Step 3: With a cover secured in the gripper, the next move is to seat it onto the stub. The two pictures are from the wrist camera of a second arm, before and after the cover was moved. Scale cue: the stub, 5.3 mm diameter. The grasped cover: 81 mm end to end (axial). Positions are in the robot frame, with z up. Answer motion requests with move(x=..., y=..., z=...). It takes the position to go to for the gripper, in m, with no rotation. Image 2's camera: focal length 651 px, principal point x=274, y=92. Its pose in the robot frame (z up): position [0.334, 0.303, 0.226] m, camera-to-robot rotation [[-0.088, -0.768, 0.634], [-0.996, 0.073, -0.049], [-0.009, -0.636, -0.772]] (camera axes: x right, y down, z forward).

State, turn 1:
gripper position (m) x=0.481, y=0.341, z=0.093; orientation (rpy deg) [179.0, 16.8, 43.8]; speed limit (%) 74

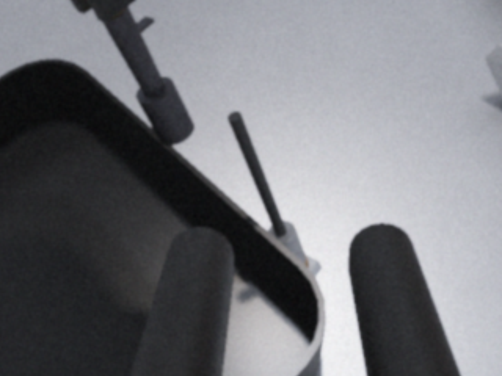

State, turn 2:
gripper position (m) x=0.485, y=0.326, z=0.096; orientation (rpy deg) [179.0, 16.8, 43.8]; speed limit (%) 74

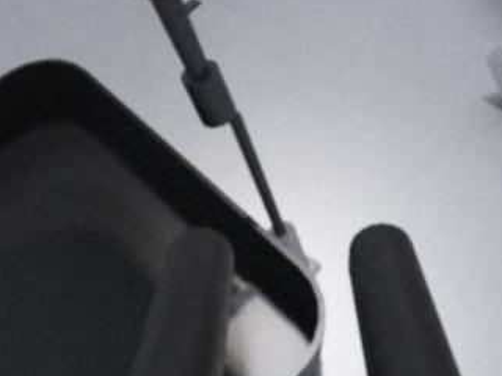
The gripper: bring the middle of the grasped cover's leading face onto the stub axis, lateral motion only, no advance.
move(x=0.486, y=0.321, z=0.097)
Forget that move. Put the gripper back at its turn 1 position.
move(x=0.481, y=0.341, z=0.093)
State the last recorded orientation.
[179.0, 16.8, 43.8]
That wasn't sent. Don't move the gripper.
move(x=0.485, y=0.326, z=0.096)
